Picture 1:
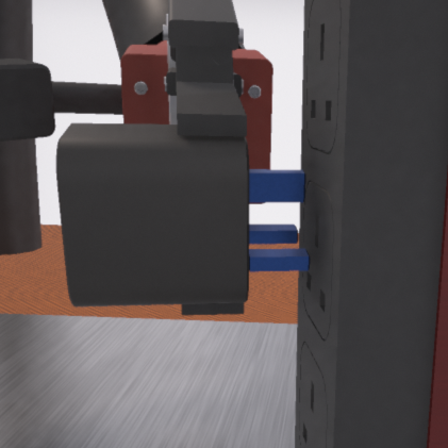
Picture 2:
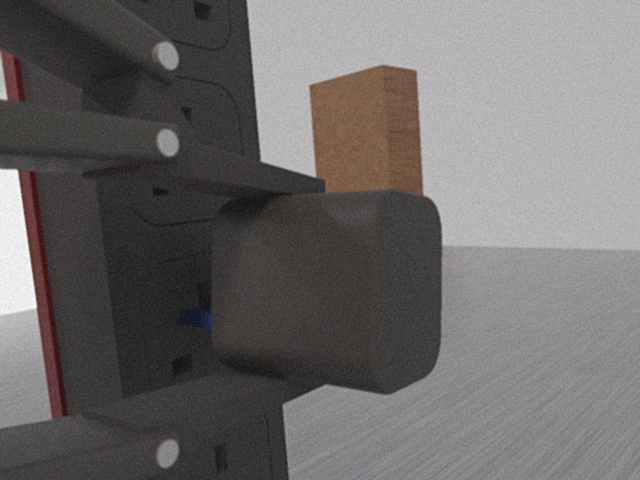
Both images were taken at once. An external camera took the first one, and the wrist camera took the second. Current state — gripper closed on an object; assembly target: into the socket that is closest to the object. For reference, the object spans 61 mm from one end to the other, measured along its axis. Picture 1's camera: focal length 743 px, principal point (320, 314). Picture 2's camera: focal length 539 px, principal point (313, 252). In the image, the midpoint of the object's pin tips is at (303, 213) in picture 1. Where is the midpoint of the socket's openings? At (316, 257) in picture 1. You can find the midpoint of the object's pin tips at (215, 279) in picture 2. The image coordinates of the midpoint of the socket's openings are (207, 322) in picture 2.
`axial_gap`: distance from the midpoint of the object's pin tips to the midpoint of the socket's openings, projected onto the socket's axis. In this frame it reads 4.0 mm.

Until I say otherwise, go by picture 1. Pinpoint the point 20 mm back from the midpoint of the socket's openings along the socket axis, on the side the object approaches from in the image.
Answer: (244, 258)

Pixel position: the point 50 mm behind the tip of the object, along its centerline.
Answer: (115, 213)

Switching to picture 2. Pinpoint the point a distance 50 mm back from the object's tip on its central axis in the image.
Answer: (369, 287)

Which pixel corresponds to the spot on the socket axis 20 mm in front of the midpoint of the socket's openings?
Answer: (260, 327)

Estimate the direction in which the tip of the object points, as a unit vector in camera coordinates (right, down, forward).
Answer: [-0.83, -0.01, 0.56]

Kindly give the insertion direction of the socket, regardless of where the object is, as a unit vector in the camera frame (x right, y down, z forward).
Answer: [-0.83, 0.00, 0.56]

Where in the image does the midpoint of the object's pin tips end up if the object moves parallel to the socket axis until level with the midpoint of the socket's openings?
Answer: (205, 278)

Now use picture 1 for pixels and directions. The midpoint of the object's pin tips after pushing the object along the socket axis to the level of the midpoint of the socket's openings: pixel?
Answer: (318, 213)

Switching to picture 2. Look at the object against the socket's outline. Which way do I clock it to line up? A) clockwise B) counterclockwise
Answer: B

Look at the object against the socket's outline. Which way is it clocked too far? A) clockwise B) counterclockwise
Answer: A

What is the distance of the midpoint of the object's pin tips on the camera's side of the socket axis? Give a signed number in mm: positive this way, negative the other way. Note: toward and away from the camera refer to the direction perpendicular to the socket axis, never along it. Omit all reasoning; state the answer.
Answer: 2.2

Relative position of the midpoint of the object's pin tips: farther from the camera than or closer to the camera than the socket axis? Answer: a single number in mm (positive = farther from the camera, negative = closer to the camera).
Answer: -2.2

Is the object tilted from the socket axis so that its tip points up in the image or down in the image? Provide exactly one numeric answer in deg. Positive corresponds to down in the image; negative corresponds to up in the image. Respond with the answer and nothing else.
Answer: -1

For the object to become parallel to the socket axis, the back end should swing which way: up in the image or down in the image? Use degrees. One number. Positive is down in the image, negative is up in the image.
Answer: -1

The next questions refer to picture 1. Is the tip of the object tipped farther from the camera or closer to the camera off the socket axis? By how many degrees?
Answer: Closer, 1°

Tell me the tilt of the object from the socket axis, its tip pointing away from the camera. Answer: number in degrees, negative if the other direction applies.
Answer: -1
